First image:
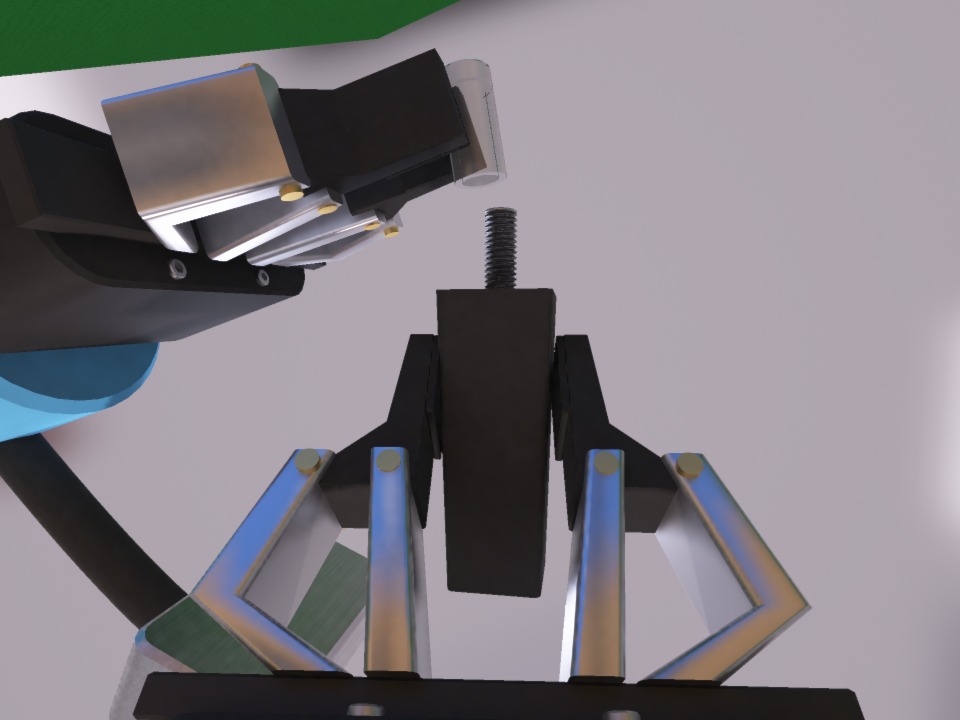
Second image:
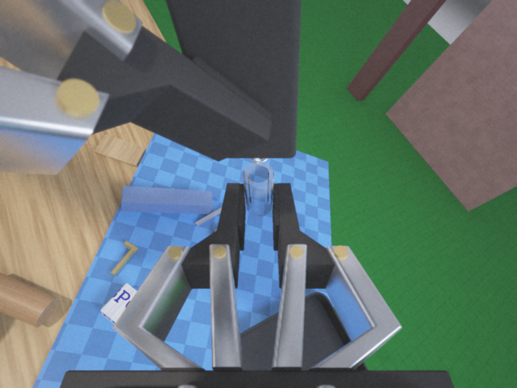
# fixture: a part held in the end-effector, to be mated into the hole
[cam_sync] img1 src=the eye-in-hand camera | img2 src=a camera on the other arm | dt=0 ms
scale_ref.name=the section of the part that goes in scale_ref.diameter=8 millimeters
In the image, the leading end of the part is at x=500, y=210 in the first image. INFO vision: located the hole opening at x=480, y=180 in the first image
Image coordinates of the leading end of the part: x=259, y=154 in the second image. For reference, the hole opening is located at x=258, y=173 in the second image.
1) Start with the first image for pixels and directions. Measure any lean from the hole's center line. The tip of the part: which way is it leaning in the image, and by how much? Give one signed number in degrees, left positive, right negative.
-9°

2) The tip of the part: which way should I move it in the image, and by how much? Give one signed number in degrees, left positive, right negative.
9°

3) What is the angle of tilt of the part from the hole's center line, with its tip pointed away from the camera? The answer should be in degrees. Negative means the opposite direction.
1

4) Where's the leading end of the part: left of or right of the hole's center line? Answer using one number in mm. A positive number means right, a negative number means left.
4
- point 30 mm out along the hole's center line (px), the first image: x=500, y=305
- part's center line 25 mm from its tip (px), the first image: x=500, y=315
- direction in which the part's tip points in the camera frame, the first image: [0.00, -1.00, -0.02]
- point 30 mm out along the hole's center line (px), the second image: x=257, y=118
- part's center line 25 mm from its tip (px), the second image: x=254, y=113
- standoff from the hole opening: 8 mm
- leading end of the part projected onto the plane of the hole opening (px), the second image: x=259, y=166
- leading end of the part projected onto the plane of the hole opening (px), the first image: x=495, y=178
